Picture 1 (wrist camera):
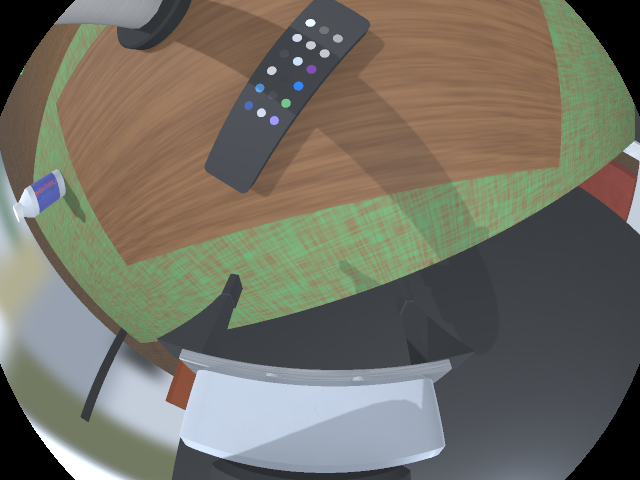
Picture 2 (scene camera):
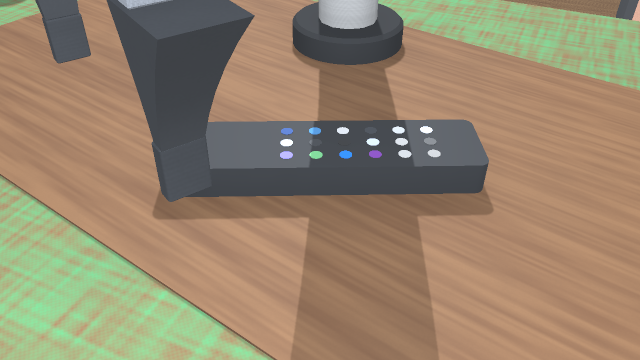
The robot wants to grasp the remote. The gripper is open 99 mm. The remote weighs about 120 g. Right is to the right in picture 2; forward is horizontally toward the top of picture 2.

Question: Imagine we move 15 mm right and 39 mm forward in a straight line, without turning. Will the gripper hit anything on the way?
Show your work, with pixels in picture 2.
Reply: Path of the gripper's tip: [120, 112] to [186, 61]
Height above the table: 94 mm to 94 mm
Nothing is in the way.
Answer: No
